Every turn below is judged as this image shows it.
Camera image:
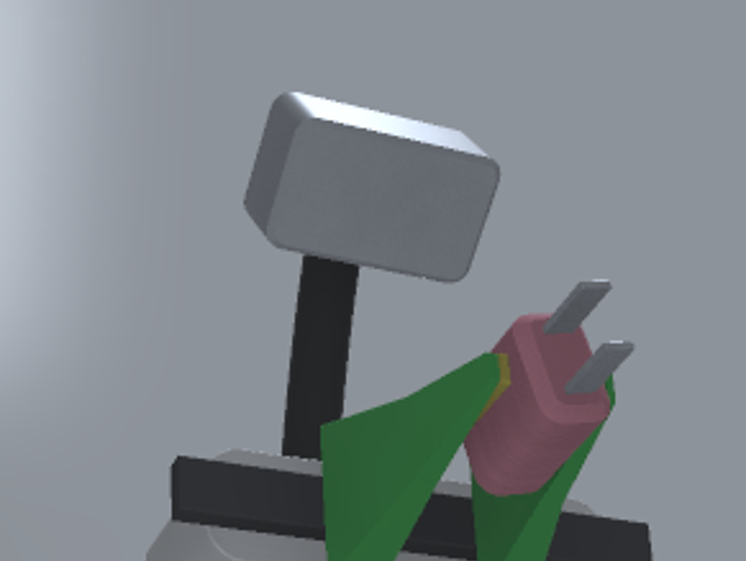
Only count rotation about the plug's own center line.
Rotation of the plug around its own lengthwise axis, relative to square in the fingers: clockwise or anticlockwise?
Anticlockwise
